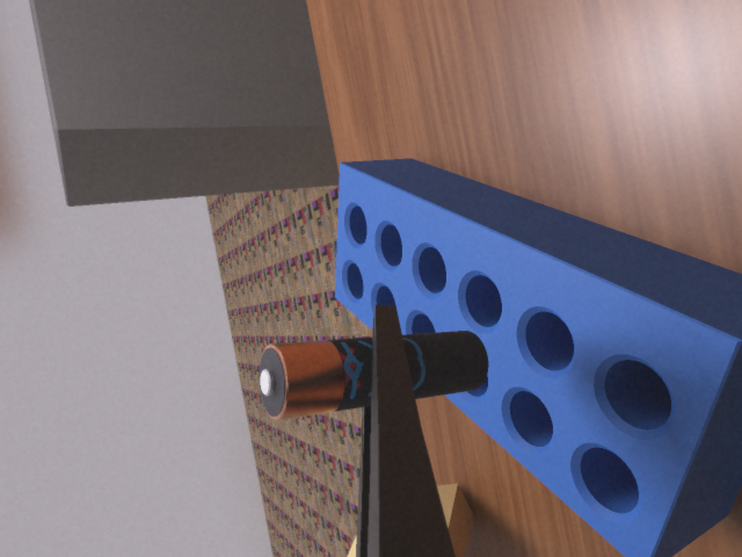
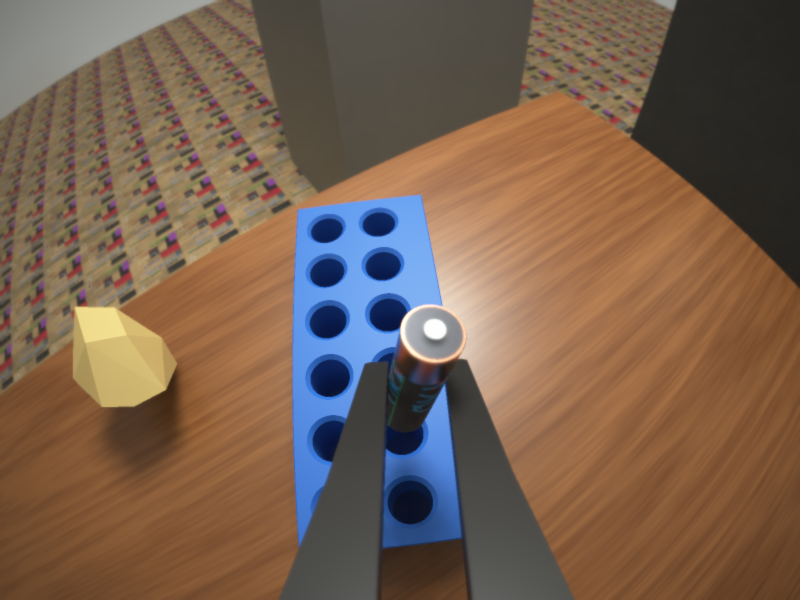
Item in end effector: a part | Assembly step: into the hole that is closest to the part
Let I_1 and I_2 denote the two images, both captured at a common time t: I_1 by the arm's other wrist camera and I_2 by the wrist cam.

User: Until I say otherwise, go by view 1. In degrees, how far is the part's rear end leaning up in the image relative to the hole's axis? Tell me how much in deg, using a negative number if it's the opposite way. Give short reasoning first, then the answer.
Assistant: Tip at [468, 360]
50 mm back along its center line: [270, 381]
If it were straight, that would be at [269, 421]
The difference has a component of 36.5 px up in the image
At about 5.31 px/mm, that's 36.5 / 5.31 = 6.9 mm
Its rear end leans asin(6.9 / 50) = 8° that way, so its tip points down in the image
Final answer: +8

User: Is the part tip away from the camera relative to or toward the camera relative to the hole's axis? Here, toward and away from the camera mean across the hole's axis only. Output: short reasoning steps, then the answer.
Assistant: View 1: tip at [468, 360], hole at [544, 342]
View 2: tip at [403, 411], hole at [401, 433]
Let g be the gap along the axis, d the offset away from view 1's camera, and s the offset downward in view 1
s ≈ -1.4 mm
In view 1 it looks 17.9 mm out along the axis: 0.7 g + 0.71 d = 17.9
In view 2 it looks 1.8 mm across the axis (right is positive): -0.63 d - 0.78 s = 1.8
Solving: g = 26.7 mm, d = -1.1 mm
Final answer: toward

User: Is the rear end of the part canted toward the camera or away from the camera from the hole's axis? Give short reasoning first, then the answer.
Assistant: If it were straight, the part would be seen about 53° from end-on
It's seen about 48° from end-on
Its rear end leans 53 - 48 = 5° toward the camera, so its tip points away from the camera
Final answer: toward
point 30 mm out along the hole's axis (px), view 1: [456, 370]
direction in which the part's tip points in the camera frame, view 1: [0.85, 0.00, 0.53]
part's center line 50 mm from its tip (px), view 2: [434, 332]
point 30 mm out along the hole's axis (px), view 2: [397, 408]
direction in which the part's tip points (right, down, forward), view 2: [-0.14, 0.55, 0.82]
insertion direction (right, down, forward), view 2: [0.02, 0.52, 0.85]
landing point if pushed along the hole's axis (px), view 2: [406, 432]
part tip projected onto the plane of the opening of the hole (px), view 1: [545, 336]

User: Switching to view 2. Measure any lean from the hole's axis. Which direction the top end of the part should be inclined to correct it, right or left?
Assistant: It should be inclined to the left.

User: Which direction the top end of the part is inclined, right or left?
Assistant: It is inclined to the right.
